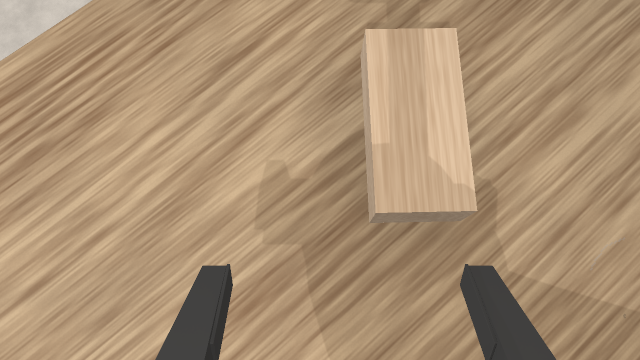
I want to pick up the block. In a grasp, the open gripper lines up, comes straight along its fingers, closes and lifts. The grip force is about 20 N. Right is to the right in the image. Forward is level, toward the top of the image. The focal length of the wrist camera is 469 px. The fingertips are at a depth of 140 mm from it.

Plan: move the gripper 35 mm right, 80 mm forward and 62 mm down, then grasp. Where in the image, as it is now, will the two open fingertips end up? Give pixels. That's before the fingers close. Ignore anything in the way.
(337, 112) and (483, 112)

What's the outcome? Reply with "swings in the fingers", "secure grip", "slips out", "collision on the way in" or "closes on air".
secure grip

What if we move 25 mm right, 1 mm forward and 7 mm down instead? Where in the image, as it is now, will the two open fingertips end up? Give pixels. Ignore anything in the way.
(315, 274) and (534, 274)

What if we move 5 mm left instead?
(216, 274) and (447, 274)

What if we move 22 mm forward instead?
(235, 202) and (456, 202)
